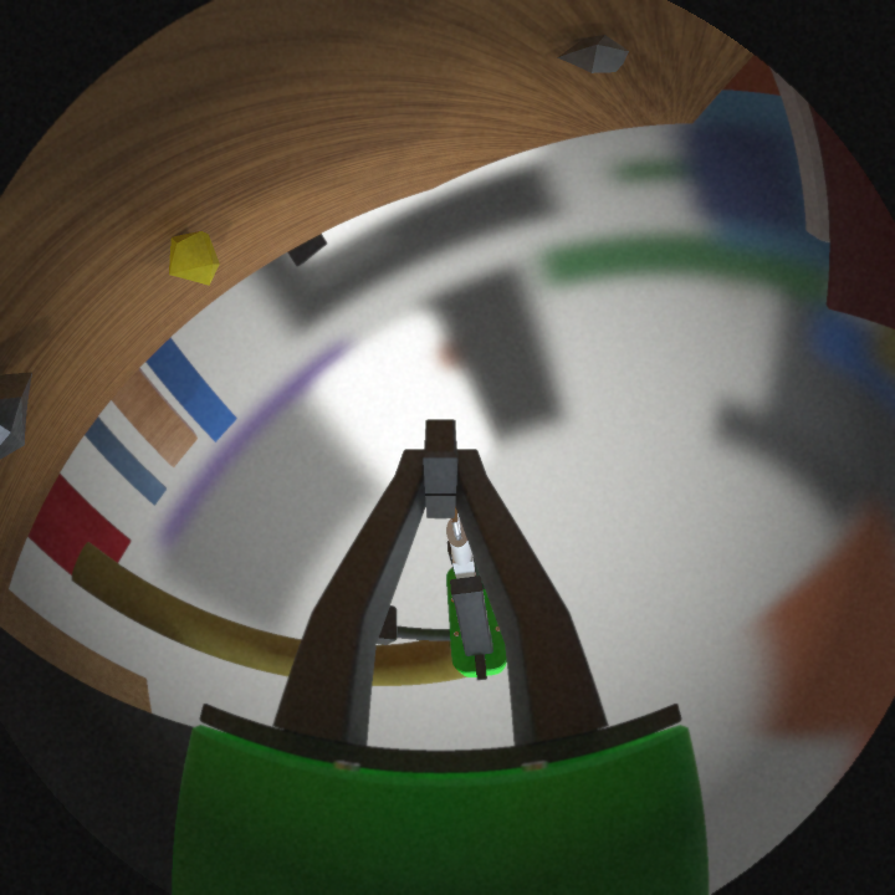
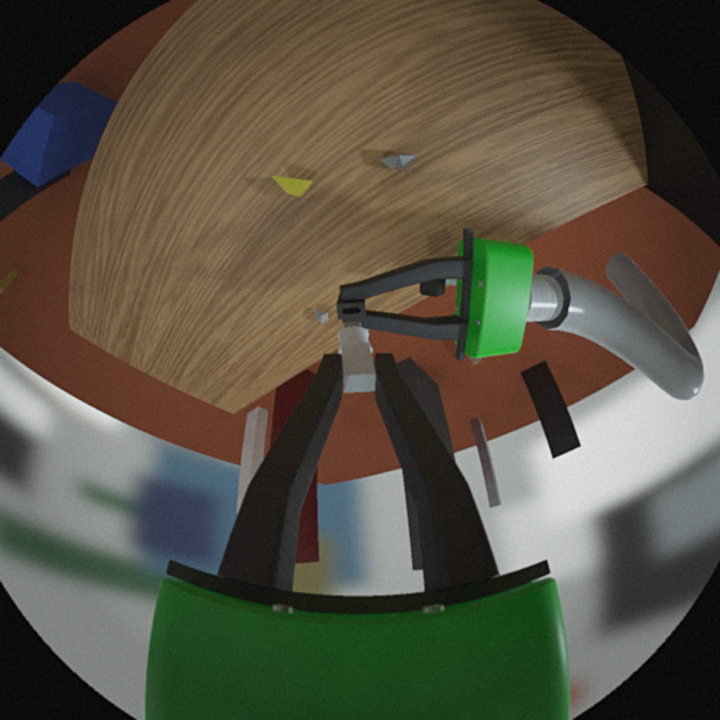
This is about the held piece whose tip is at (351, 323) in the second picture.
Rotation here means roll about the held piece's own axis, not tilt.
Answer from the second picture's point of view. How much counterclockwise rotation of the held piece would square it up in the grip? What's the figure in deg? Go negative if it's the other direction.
0
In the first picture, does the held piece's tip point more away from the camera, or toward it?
toward
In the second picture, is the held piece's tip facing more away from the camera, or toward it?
away
